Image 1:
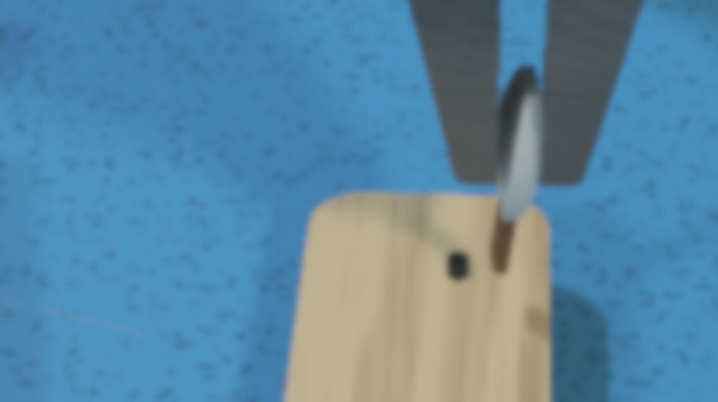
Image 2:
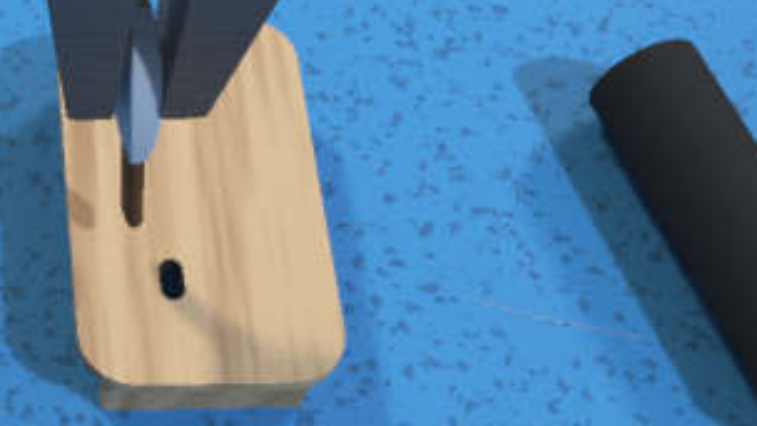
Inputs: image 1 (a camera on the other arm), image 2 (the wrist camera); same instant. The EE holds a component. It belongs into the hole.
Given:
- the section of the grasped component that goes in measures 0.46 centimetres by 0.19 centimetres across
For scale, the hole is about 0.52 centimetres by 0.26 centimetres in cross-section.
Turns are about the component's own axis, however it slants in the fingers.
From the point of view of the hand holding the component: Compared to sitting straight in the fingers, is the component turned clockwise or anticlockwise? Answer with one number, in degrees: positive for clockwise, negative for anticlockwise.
-10
